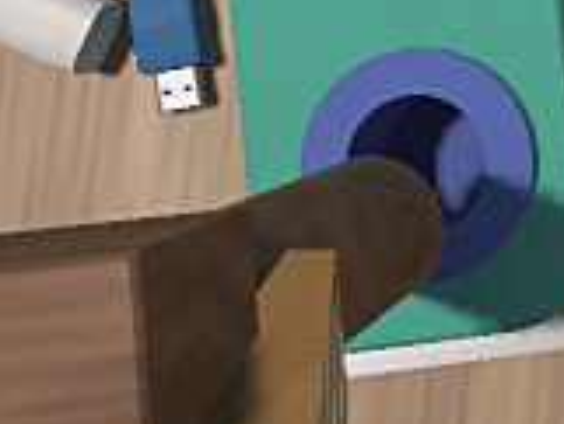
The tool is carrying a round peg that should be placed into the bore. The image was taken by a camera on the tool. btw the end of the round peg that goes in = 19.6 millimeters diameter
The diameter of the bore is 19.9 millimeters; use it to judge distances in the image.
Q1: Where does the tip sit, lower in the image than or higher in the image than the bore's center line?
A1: lower
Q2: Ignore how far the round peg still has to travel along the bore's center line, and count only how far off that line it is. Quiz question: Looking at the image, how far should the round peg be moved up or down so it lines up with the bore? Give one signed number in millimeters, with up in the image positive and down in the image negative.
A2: +7.4 mm
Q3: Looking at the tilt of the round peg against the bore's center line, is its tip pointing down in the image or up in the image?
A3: up
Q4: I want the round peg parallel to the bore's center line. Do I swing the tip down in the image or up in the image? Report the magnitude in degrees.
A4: down, 2°
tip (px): [370, 231]
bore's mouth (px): [415, 165]
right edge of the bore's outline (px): [486, 165]
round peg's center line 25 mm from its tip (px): [315, 261]
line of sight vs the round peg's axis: 16°
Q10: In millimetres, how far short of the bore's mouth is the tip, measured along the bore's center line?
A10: Hard to tell from nearly end-on: roughly 12 to 37 mm. A side view would help.
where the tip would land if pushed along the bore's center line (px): [396, 218]
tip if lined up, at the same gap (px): [391, 174]
